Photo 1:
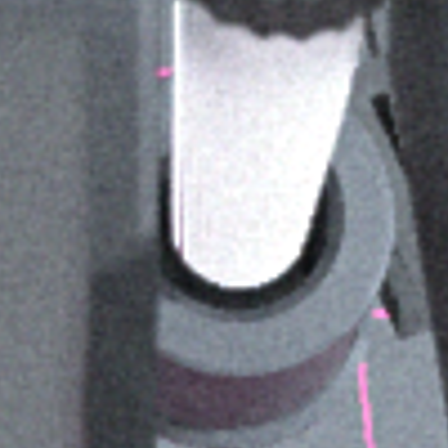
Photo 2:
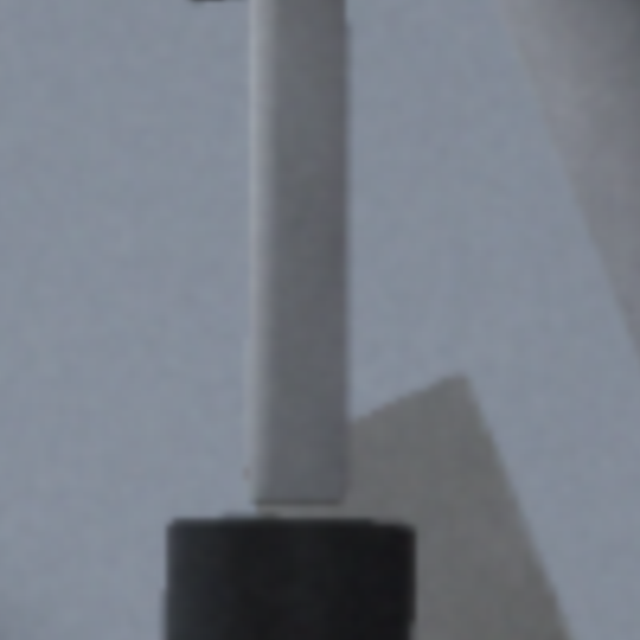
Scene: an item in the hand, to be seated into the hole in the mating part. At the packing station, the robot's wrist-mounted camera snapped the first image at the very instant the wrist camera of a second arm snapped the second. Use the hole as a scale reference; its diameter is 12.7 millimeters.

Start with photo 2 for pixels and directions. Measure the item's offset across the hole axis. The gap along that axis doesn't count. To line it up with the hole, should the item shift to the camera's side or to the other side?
the camera's side
